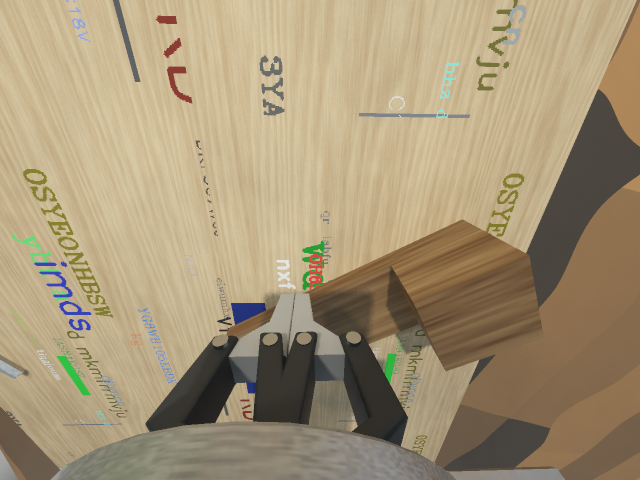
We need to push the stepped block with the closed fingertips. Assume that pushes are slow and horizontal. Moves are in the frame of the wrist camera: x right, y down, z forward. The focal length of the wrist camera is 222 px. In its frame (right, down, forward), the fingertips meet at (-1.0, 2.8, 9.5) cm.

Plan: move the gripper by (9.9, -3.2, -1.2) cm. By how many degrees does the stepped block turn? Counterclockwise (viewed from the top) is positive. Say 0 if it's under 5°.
0

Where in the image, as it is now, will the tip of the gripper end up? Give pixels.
(558, 228)

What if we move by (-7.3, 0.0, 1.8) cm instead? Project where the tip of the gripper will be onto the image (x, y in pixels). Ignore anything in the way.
(156, 294)

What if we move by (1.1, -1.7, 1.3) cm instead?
(321, 261)

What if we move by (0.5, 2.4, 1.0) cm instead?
(309, 349)
